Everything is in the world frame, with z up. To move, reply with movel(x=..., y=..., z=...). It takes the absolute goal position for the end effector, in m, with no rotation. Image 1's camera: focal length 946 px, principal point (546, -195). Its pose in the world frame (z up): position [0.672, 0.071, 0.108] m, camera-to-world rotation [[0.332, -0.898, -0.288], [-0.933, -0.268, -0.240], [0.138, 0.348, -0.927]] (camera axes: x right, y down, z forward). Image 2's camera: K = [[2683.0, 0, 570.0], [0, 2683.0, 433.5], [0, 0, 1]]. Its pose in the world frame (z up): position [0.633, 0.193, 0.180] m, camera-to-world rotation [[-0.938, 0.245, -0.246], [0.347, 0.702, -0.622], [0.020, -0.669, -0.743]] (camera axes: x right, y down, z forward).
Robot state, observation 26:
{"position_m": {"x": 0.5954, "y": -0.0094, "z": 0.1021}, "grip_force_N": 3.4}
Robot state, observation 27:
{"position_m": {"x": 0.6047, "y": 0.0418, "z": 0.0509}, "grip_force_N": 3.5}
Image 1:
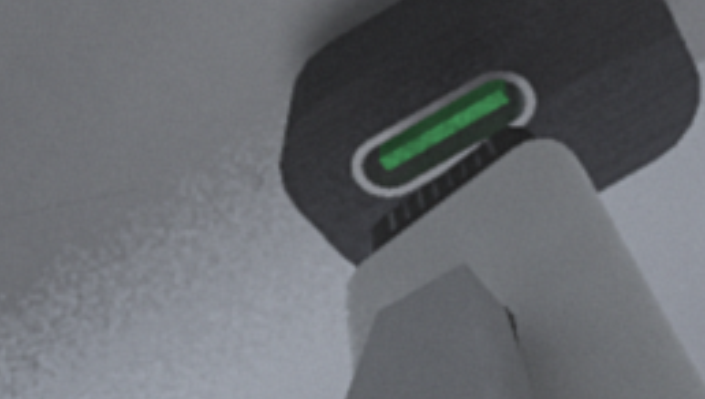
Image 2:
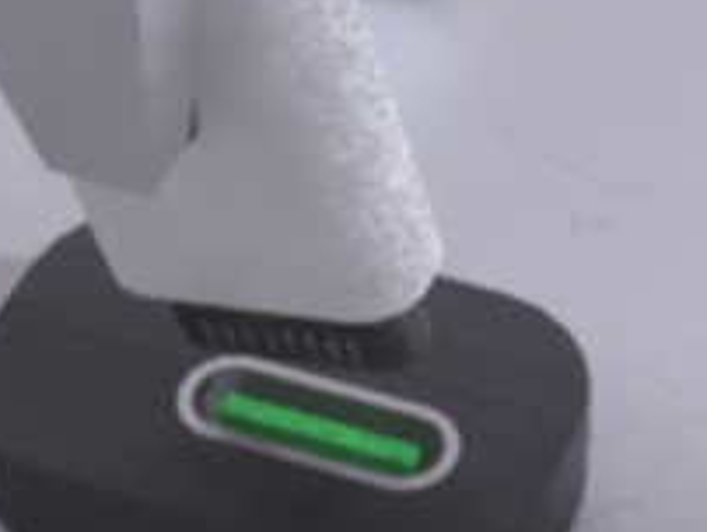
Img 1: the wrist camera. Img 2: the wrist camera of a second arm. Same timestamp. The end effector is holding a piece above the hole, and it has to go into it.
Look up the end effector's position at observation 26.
{"x": 0.5954, "y": -0.0094, "z": 0.1021}
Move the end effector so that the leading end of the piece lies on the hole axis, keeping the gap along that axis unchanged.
movel(x=0.6045, y=0.0427, z=0.0509)
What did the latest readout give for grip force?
3.5 N
